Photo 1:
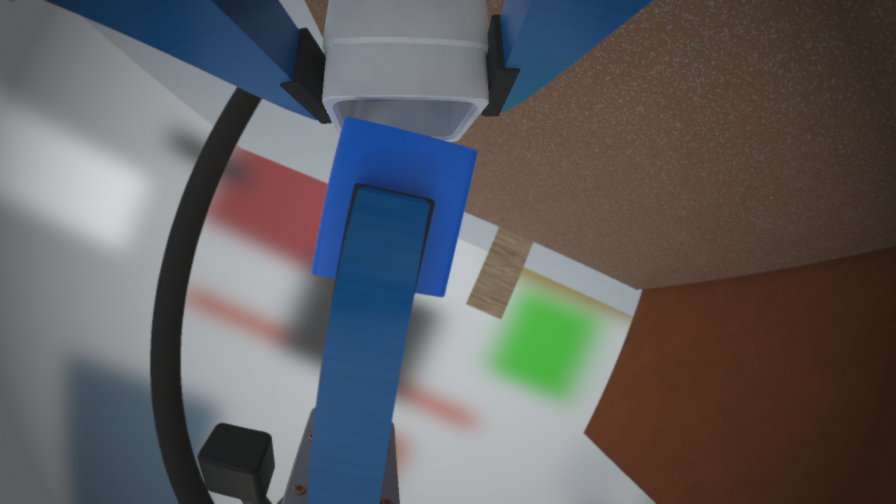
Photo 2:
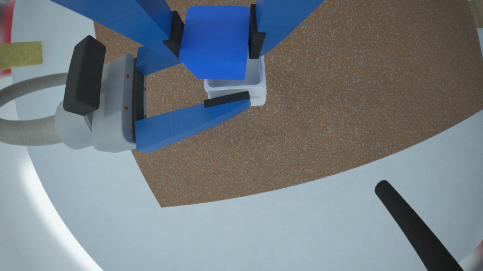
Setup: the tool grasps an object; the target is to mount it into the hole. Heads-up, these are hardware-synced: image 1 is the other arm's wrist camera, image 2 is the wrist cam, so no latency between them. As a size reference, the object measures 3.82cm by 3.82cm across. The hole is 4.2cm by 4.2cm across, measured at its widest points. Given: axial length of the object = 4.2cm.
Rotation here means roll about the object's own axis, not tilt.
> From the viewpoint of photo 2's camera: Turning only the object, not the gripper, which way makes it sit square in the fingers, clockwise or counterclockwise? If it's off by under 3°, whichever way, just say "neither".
counterclockwise
